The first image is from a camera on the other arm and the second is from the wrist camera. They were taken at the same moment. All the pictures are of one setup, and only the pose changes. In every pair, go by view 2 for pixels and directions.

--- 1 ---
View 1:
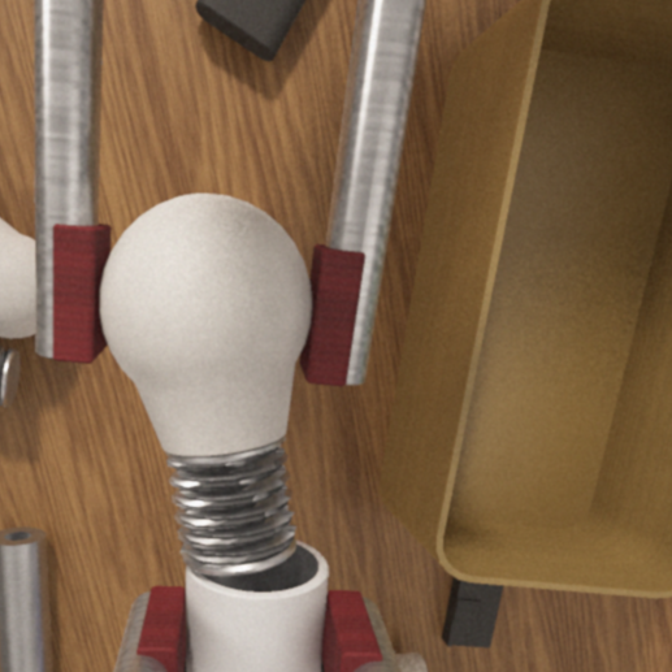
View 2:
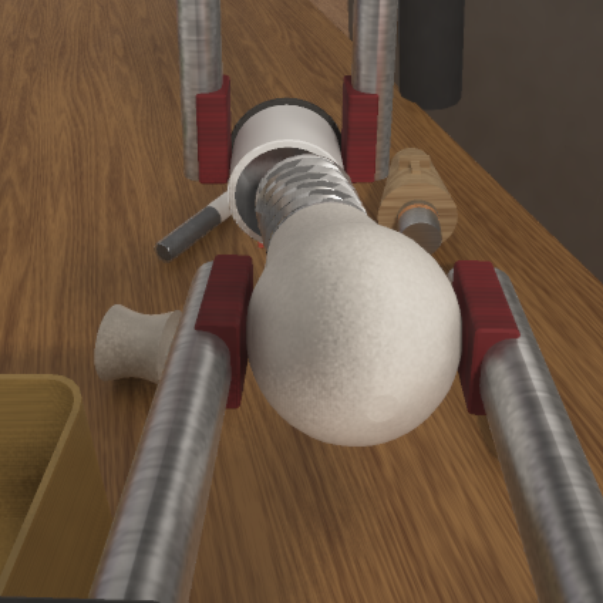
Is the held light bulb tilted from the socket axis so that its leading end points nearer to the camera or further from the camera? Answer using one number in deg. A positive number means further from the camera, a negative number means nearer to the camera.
-4

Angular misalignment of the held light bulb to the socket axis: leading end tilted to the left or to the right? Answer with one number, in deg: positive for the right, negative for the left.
-8

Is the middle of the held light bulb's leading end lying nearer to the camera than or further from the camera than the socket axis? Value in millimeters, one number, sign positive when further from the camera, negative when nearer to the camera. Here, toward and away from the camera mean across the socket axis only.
-1

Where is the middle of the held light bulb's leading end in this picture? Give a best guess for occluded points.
(303, 196)

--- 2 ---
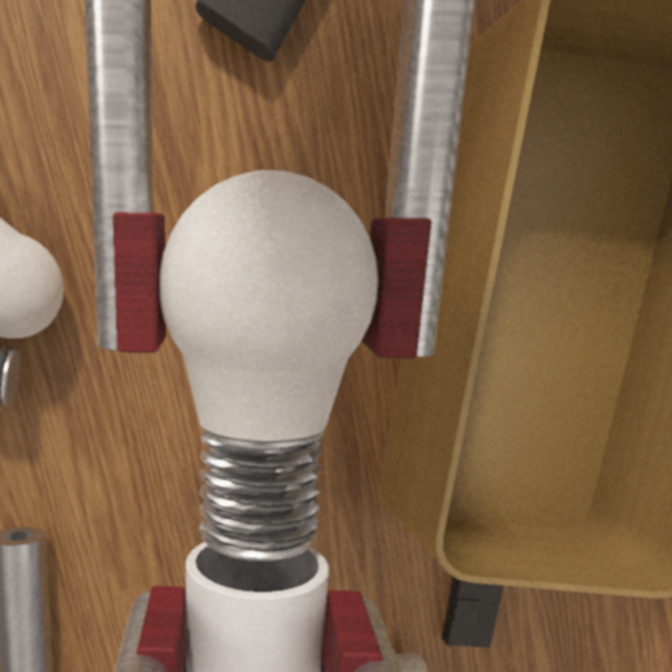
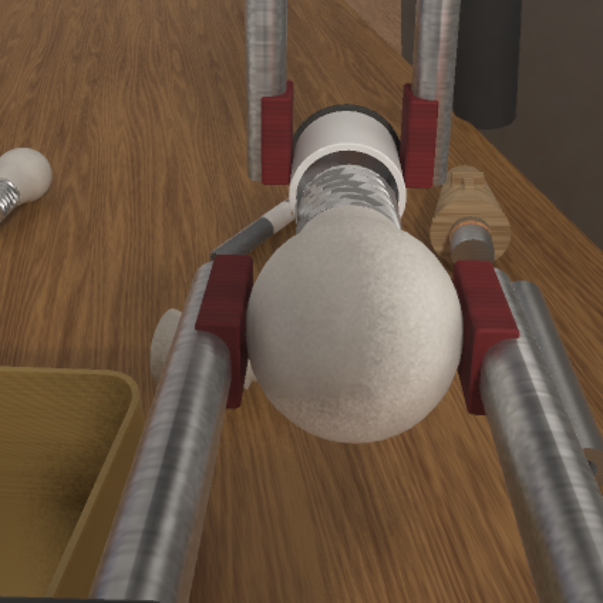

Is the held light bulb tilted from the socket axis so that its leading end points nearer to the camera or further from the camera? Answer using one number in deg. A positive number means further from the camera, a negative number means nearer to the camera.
0

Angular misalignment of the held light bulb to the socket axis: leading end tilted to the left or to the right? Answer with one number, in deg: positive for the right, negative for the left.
0

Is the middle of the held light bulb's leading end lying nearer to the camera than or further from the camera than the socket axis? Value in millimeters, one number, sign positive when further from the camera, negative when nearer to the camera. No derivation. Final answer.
0

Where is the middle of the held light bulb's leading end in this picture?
(347, 208)

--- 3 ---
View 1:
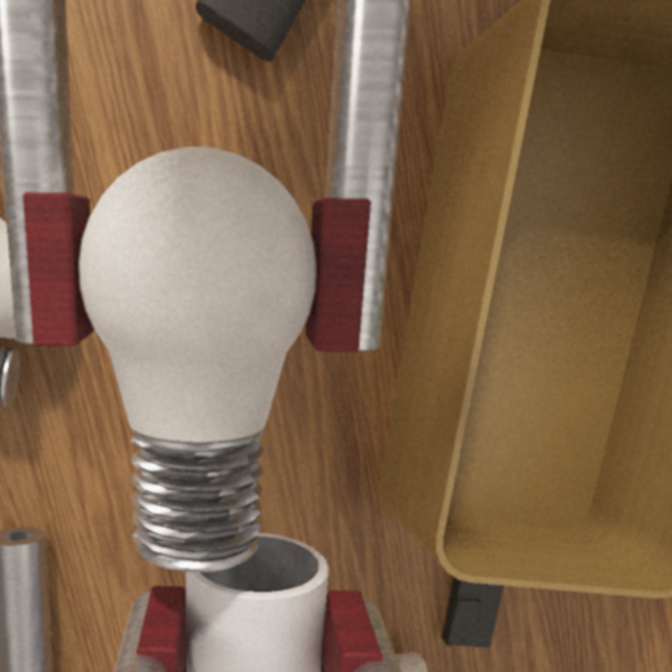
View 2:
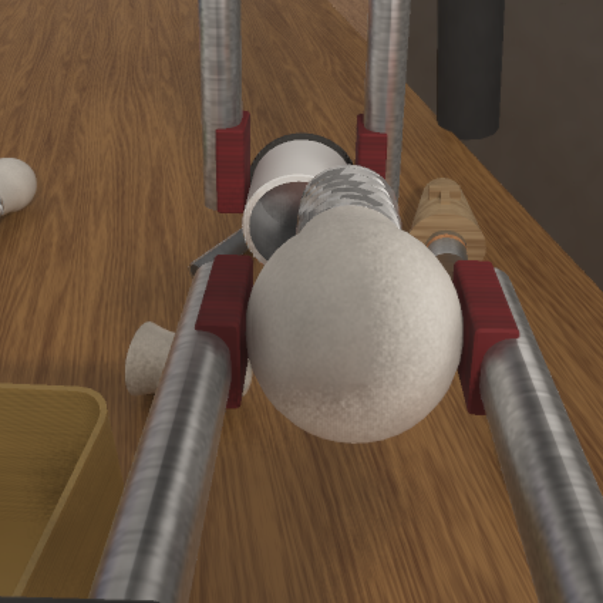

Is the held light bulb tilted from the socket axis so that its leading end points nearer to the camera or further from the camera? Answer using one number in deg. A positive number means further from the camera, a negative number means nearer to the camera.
0

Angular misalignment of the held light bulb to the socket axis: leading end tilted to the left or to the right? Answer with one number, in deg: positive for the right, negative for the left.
0

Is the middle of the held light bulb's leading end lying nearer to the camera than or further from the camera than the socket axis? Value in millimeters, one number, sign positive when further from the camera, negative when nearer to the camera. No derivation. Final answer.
-10

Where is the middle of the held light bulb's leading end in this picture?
(347, 208)
